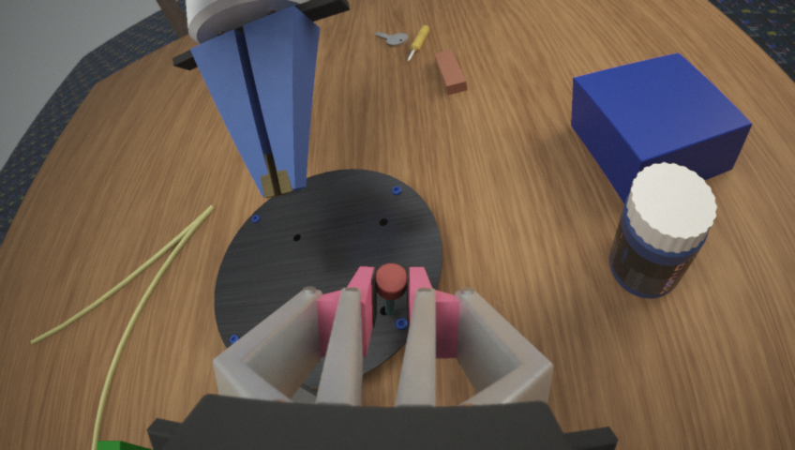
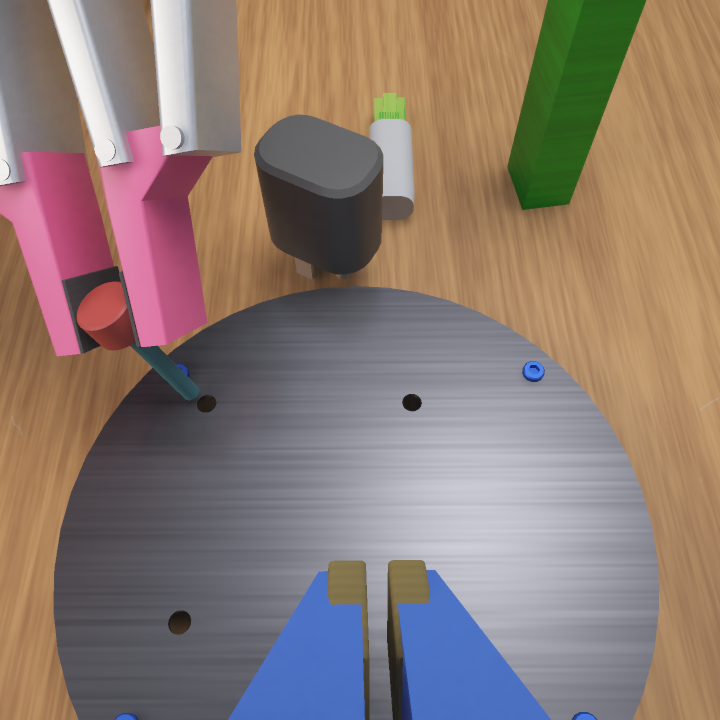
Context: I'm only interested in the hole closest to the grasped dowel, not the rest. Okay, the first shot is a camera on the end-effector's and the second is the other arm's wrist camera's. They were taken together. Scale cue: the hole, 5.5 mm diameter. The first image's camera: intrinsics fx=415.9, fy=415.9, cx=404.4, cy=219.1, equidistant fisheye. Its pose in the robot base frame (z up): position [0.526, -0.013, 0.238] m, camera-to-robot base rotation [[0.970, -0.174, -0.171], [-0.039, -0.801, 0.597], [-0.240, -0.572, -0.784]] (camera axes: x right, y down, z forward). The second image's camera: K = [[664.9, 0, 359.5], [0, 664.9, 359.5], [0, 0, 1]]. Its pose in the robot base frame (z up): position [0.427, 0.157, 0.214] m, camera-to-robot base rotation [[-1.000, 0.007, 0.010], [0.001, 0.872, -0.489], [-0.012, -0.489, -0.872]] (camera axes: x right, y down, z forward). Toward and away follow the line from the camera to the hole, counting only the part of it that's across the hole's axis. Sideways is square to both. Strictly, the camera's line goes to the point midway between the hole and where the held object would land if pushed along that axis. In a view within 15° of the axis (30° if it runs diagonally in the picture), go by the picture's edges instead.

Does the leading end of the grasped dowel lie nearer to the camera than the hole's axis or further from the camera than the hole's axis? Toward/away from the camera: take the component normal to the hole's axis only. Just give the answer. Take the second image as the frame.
Further
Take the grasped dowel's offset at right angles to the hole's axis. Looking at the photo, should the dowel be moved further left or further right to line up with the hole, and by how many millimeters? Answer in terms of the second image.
Further right, 2.2 mm
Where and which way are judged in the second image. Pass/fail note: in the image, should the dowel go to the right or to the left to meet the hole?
To the right
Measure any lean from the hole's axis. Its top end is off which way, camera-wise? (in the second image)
Away from the camera.
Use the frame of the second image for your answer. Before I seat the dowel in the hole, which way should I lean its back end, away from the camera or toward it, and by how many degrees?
Toward the camera, by 12 degrees.
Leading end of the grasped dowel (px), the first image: [390, 311]
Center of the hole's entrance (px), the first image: [384, 310]
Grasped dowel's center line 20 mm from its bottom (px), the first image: [390, 296]
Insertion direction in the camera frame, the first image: [0.24, 0.57, 0.78]
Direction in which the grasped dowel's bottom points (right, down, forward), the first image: [-0.04, 0.54, 0.84]
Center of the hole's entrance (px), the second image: [206, 403]
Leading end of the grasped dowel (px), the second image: [191, 393]
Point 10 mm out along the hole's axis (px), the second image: [198, 387]
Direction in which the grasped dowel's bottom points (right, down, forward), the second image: [0.29, 0.53, 0.80]
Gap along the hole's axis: 2.8 mm
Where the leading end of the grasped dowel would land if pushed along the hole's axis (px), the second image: [194, 397]
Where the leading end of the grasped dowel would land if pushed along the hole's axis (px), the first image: [391, 313]
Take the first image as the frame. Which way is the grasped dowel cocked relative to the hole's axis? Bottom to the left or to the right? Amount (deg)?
16° left
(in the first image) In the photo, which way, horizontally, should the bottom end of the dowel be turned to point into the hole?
Right
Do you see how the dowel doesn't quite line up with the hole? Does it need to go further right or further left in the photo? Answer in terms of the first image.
It needs to go further left.
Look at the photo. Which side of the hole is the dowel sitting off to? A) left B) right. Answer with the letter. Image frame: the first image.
B
